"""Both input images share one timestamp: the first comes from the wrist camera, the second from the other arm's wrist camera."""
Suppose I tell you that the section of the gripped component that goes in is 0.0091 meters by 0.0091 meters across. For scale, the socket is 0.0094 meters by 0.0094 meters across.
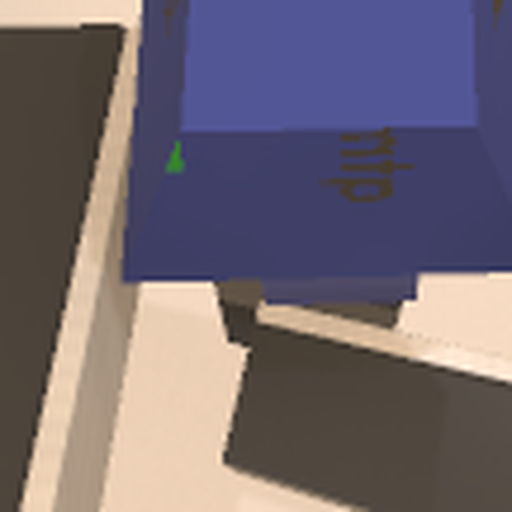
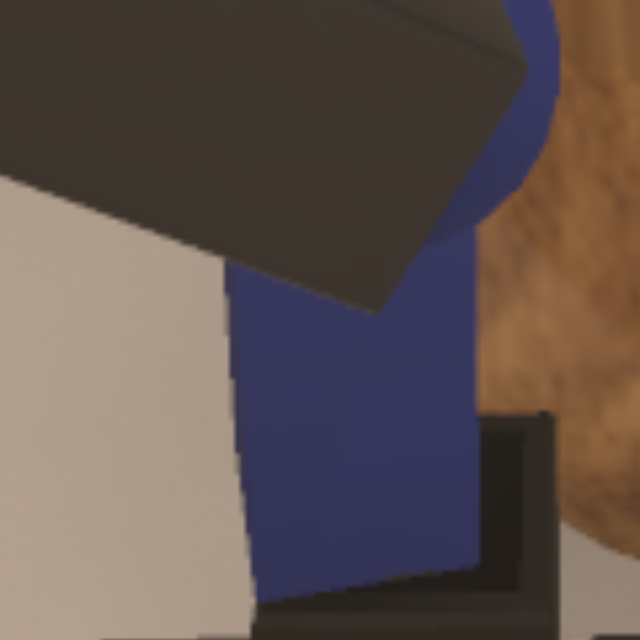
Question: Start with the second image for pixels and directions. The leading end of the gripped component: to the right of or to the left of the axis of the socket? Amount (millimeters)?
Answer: left, 3 mm
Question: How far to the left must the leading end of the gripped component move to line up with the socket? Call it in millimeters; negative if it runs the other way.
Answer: -3
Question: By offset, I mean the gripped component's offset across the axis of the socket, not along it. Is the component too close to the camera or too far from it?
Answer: Too close
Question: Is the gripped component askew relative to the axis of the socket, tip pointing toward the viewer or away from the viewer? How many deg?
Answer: toward, 2°
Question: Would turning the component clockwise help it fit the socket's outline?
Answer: Yes.
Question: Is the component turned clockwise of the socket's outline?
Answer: No.
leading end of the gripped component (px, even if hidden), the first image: [342, 220]
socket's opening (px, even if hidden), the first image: [328, 178]
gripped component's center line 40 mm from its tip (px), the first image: [334, 53]
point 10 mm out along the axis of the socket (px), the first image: [331, 147]
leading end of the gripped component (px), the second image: [353, 509]
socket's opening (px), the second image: [412, 507]
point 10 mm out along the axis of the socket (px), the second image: [402, 319]
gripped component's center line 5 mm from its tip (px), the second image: [349, 412]
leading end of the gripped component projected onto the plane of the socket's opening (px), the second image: [355, 533]
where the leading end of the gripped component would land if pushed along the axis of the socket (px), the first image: [342, 224]
